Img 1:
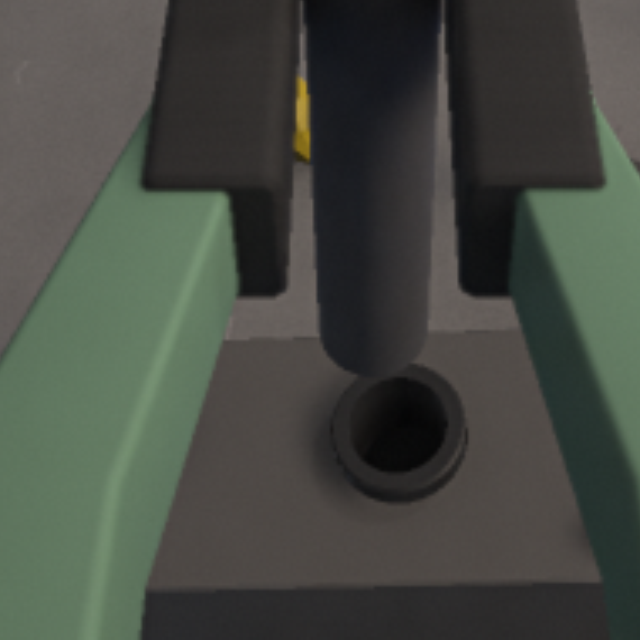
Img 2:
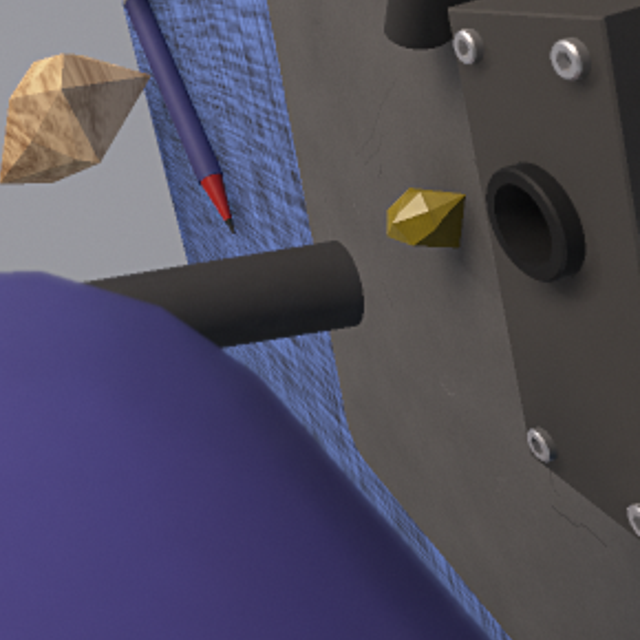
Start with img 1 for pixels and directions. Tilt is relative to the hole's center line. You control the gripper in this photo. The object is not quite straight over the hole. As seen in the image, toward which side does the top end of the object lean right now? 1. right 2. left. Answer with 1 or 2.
1
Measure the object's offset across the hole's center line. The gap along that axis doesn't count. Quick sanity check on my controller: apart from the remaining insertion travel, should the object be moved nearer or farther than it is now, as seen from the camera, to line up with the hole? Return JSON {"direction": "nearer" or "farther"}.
{"direction": "farther"}
